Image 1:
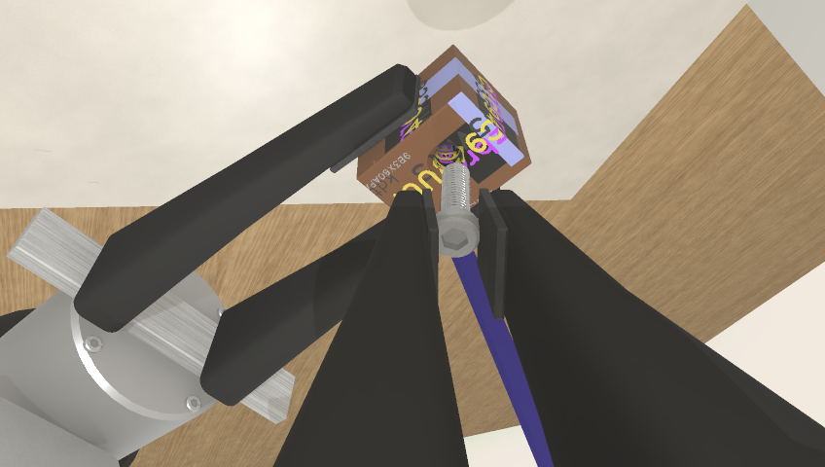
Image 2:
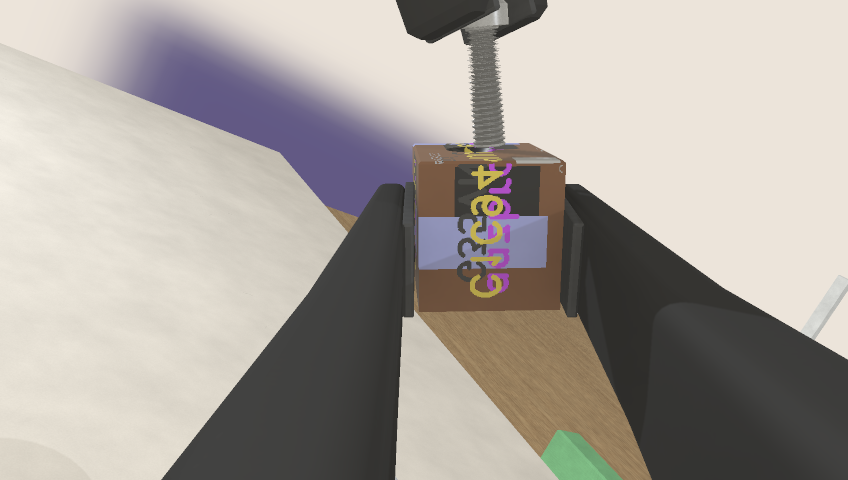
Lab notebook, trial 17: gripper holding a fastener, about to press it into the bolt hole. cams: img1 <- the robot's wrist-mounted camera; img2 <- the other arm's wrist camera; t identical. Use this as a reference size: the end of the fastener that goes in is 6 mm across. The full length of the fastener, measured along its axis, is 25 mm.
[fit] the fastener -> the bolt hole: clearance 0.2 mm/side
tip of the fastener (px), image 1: (456, 173)
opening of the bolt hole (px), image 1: (448, 160)
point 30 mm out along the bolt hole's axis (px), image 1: (458, 248)
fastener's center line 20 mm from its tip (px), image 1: (455, 225)
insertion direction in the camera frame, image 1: [-0.02, -0.61, 0.80]
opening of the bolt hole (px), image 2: (471, 149)
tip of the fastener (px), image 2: (489, 145)
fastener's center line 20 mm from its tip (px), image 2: (481, 29)
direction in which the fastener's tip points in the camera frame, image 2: [0.09, 0.96, 0.25]
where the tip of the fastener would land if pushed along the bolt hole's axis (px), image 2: (489, 149)
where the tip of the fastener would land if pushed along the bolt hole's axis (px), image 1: (455, 172)

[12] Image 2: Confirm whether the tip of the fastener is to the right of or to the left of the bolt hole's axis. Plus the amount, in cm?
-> right, 0.33 cm

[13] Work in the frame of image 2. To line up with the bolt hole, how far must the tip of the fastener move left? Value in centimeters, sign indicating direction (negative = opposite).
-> 0.33

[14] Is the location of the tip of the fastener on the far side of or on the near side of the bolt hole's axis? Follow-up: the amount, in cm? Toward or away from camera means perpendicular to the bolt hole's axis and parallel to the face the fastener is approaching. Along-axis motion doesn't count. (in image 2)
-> near side, 0.03 cm

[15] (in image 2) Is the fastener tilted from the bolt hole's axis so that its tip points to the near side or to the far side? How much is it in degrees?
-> far side, 2°

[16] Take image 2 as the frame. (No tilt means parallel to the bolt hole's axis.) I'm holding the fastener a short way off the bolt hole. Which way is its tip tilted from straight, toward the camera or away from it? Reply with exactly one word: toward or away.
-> away

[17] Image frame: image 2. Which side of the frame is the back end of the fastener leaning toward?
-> Left

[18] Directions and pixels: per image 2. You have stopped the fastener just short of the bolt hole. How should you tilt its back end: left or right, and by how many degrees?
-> Right, 5°

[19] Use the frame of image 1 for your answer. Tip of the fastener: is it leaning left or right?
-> Right.

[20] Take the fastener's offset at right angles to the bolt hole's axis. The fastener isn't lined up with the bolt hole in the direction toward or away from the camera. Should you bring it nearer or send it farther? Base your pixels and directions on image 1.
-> Nearer

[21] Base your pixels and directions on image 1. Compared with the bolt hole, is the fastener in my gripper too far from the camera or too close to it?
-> It's too far from the camera.
